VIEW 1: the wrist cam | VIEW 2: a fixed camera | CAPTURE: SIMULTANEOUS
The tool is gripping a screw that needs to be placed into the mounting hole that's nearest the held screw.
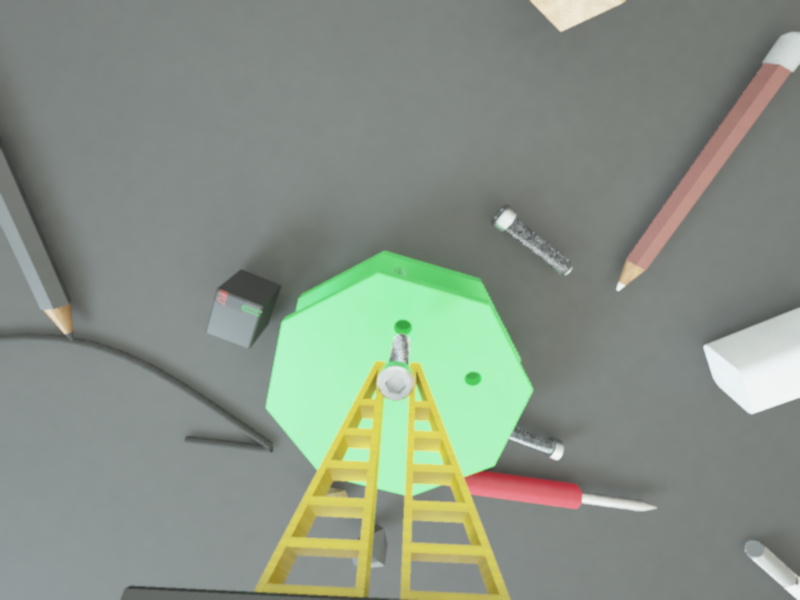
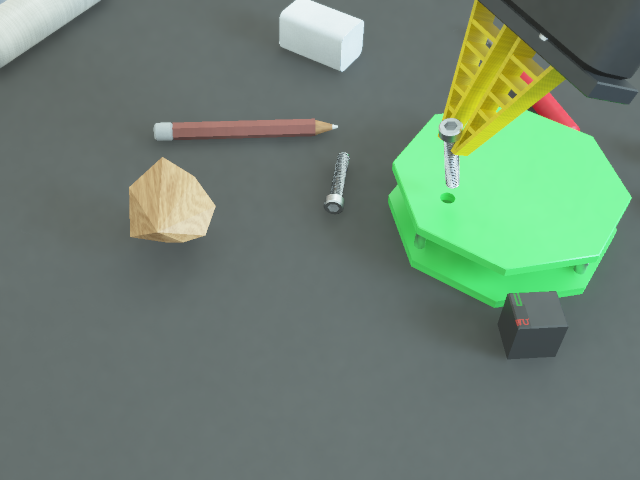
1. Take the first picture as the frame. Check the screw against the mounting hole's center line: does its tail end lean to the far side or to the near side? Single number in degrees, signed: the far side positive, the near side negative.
-11
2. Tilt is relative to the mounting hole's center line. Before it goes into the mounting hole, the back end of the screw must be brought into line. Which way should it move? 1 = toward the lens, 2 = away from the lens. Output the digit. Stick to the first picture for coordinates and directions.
2
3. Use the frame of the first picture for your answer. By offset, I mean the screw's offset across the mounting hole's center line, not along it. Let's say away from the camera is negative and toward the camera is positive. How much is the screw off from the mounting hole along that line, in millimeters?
-1 mm
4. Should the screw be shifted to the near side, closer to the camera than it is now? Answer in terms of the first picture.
Yes
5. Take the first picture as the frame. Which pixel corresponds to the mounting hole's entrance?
[403, 327]
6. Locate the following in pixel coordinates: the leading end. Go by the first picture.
[401, 341]
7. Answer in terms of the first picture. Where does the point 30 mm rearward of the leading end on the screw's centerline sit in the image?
[396, 377]
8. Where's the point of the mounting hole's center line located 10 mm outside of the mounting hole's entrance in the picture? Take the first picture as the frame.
[401, 341]
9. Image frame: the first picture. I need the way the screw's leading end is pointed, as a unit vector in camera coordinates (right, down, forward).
[0.03, -0.21, 0.98]
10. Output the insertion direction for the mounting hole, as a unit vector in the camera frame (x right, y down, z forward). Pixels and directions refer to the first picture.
[0.03, -0.40, 0.92]
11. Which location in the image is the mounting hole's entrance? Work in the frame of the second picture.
[447, 198]
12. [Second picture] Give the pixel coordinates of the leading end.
[452, 183]
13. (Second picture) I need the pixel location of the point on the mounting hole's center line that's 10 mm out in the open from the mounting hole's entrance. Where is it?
[451, 181]
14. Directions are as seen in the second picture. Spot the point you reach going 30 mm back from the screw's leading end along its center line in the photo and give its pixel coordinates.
[450, 134]
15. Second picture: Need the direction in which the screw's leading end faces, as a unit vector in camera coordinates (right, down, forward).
[0.15, 0.58, 0.80]
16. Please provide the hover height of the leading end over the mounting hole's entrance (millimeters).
8 mm
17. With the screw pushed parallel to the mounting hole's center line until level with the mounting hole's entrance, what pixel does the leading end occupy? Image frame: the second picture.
[449, 197]
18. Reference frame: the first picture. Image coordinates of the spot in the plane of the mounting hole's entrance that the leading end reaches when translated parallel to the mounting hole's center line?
[402, 330]
